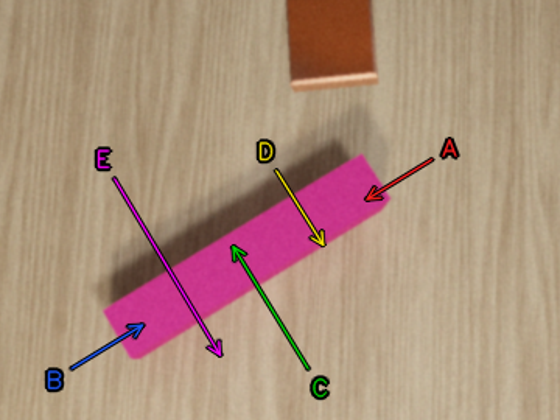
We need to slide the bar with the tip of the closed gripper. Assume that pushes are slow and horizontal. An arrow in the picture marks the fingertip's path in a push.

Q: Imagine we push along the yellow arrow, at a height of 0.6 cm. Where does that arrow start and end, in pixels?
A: From (276, 170) to (323, 244)

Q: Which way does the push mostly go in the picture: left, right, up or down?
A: down

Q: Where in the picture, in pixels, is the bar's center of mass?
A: (248, 258)

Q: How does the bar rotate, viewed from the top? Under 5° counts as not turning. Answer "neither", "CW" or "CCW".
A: CW
